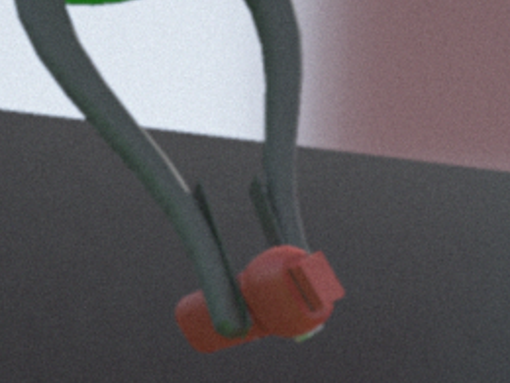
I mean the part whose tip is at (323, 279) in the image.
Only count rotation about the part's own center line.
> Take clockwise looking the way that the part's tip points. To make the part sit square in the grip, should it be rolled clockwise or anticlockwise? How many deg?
Anticlockwise, 24 deg
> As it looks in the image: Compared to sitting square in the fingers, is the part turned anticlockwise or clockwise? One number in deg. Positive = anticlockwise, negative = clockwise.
+24
